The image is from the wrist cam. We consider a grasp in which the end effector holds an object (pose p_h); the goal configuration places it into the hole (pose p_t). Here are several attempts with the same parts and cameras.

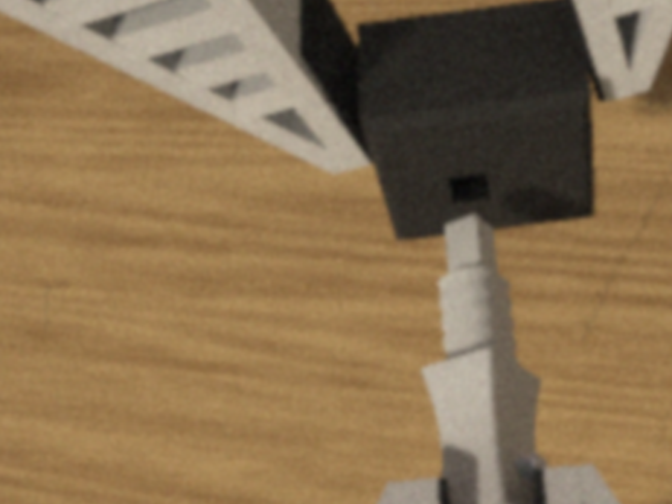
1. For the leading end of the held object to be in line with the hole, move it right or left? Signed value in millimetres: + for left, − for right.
-0.4
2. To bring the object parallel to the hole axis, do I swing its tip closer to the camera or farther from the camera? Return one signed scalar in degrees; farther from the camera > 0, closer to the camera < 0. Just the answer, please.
7.9
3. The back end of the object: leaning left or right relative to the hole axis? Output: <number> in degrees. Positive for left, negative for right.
-0.3

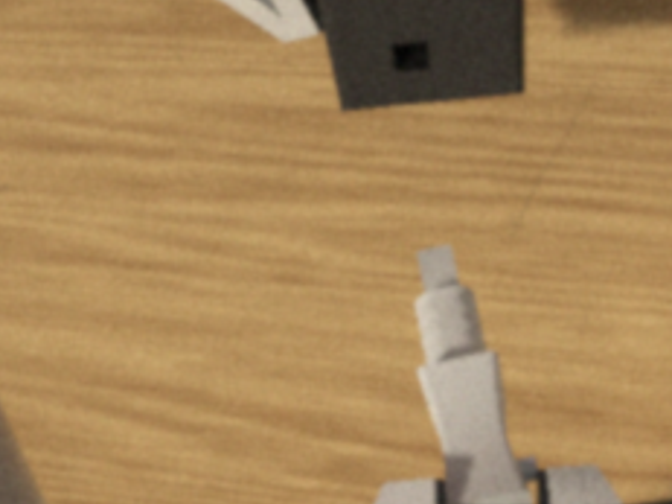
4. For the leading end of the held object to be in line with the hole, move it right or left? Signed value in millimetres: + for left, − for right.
0.4
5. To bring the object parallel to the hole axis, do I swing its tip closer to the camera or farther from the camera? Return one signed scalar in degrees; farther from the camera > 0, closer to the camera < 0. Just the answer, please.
-1.5
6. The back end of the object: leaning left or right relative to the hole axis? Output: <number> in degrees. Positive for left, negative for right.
-4.7

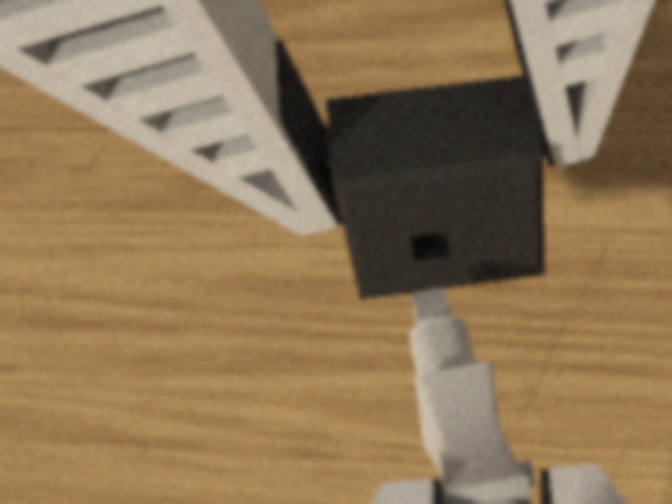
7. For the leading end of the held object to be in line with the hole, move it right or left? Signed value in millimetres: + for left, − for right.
-1.2
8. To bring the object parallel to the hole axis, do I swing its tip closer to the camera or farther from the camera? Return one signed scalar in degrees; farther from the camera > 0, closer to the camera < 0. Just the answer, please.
-8.6
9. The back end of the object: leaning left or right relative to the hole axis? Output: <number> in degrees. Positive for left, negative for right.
-5.0

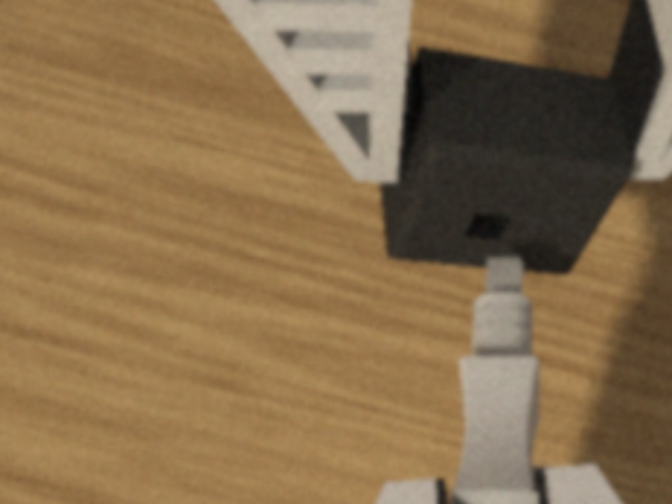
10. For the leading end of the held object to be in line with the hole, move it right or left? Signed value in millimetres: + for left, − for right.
1.3
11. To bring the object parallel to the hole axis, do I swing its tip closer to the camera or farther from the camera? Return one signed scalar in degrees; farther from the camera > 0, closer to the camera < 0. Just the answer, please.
-7.9
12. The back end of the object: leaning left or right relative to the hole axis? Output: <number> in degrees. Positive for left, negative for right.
8.2

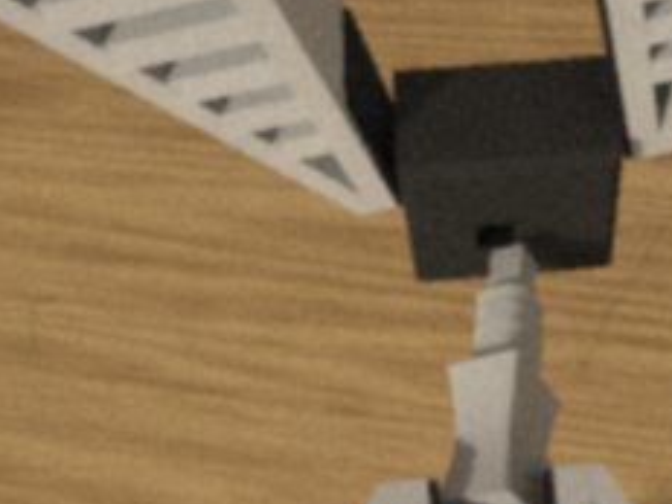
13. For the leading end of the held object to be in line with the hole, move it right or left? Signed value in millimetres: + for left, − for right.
2.0
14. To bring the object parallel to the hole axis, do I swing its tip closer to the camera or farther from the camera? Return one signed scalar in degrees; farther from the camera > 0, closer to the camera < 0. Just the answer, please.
-3.9
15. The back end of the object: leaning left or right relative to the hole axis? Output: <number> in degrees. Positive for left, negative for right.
7.8

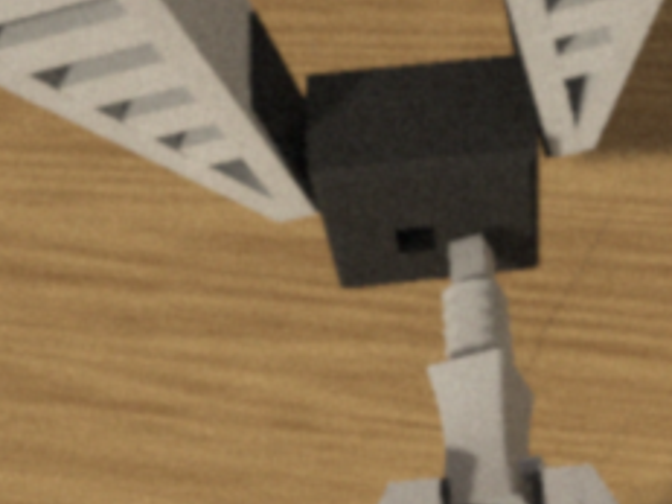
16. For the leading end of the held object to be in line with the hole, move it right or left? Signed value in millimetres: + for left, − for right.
6.4
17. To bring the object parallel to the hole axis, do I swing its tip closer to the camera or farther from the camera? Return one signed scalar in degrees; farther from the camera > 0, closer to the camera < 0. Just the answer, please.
0.9
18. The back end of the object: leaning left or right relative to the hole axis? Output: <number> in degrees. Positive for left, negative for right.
1.8

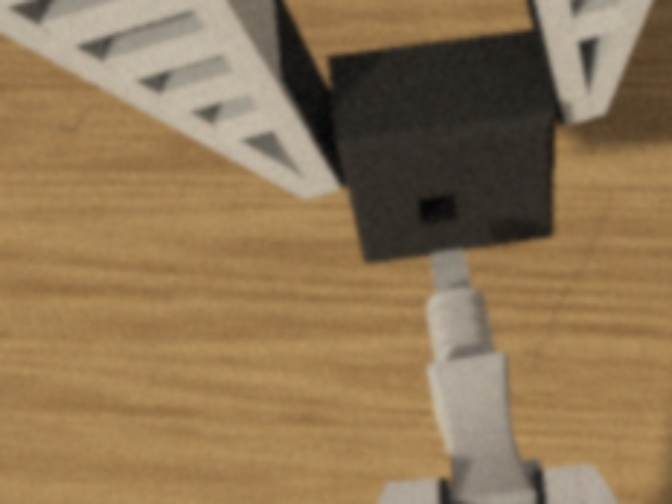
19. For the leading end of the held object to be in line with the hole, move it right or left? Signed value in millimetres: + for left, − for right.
0.1
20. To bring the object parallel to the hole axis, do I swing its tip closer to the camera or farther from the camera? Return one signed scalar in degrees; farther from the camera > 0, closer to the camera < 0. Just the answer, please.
0.1
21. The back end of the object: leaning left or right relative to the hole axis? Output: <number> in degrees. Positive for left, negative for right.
0.1

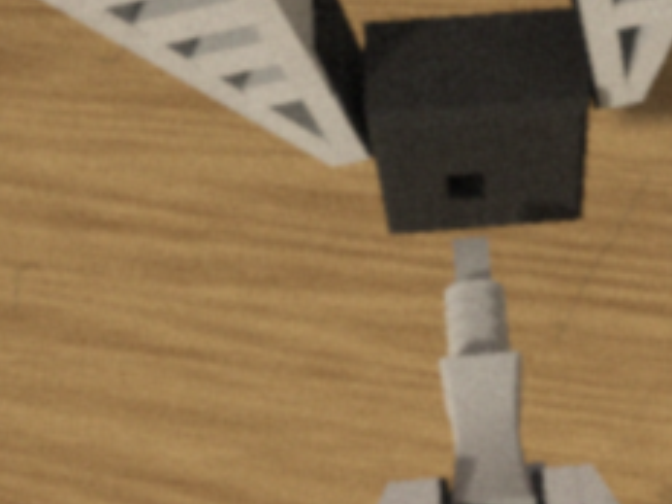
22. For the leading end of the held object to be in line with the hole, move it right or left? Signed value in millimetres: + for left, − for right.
0.0
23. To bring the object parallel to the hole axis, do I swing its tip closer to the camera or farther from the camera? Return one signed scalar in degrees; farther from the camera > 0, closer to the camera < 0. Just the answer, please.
0.0
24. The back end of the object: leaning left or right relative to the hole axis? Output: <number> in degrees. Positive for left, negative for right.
0.0
